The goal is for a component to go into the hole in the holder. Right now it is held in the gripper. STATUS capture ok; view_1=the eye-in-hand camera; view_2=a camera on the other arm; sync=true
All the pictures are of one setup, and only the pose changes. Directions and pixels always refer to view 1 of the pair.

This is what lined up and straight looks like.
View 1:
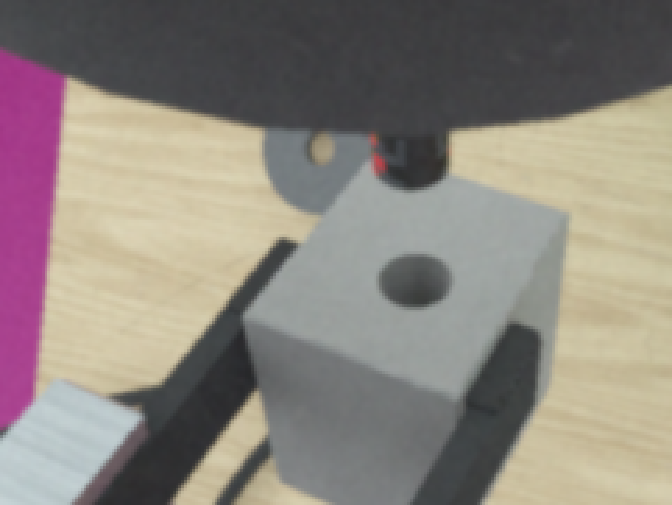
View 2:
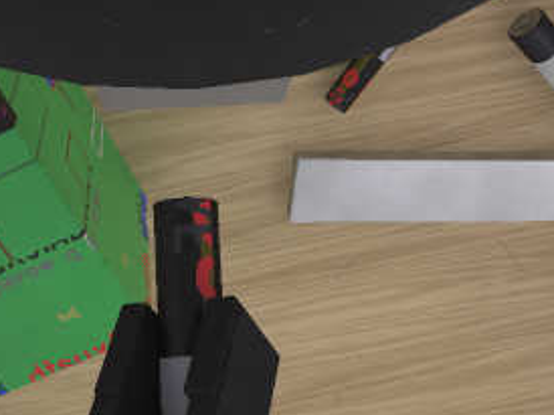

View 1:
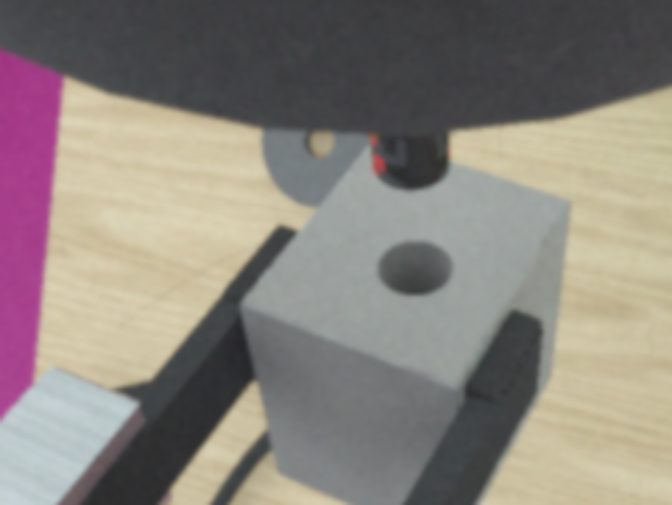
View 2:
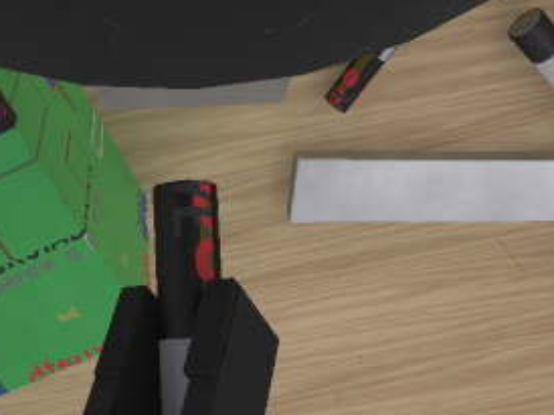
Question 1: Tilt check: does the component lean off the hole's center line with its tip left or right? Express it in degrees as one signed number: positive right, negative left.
0

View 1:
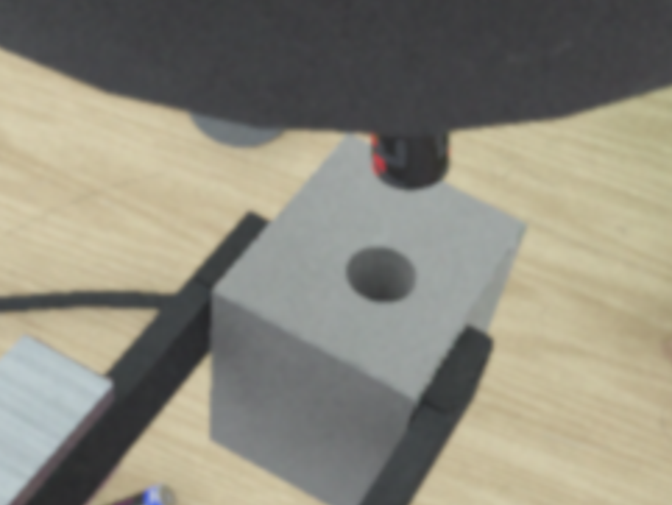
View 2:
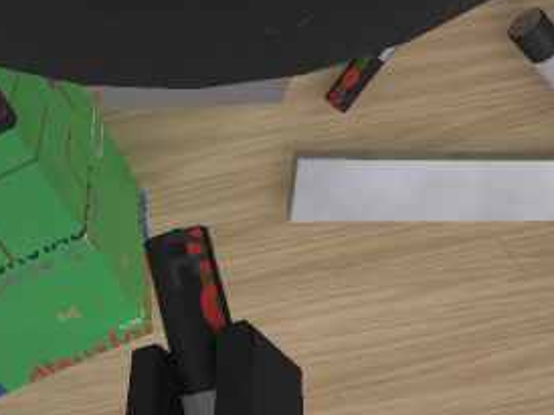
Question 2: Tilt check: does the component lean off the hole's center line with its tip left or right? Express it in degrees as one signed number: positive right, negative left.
11

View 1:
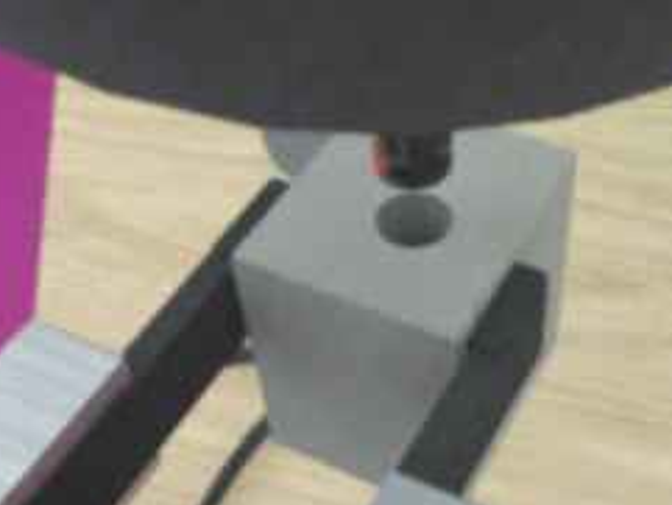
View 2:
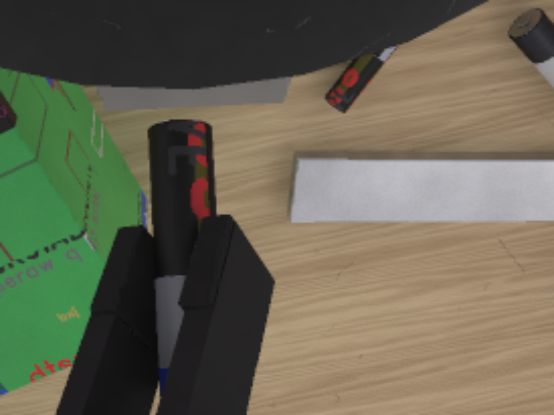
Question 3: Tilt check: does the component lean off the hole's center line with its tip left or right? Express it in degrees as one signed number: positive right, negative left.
0
